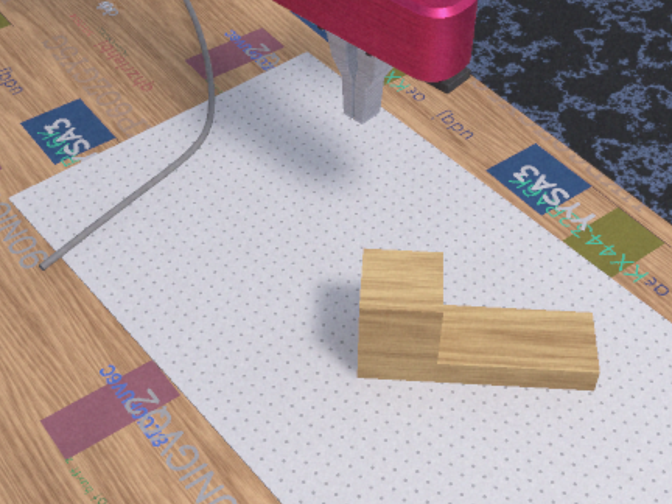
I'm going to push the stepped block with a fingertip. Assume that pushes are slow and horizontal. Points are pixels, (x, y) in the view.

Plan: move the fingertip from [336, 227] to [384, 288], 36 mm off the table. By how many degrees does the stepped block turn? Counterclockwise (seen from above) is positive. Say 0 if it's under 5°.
14

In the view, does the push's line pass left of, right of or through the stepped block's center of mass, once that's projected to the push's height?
Left of it

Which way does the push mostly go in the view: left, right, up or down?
down
